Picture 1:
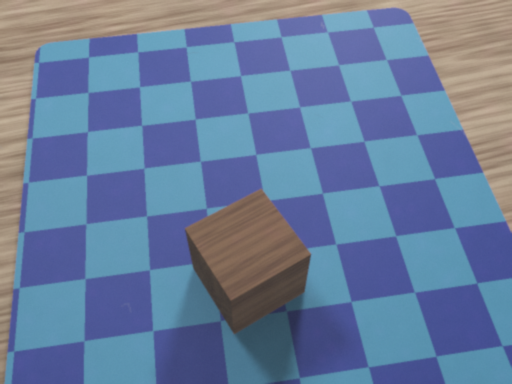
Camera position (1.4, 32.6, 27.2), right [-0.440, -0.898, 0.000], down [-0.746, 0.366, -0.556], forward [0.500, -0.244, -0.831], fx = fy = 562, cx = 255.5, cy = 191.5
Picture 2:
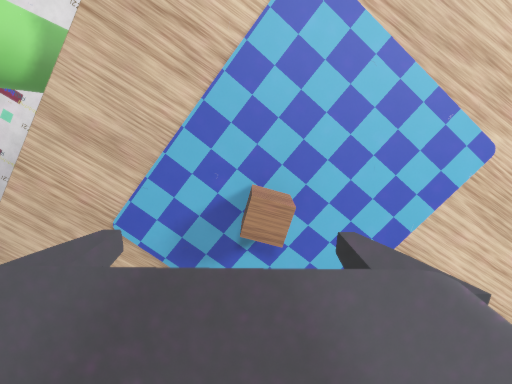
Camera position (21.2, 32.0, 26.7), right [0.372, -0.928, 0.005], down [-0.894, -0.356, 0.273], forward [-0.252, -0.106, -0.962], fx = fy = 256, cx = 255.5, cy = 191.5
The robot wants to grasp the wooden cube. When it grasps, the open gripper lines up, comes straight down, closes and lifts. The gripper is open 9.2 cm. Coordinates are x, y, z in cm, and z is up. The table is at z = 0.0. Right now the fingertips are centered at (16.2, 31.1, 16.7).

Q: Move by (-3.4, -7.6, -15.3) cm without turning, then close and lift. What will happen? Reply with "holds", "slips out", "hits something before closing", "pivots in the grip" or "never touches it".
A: hits something before closing

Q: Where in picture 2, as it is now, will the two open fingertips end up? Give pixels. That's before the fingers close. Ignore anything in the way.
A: (256, 225) and (342, 226)
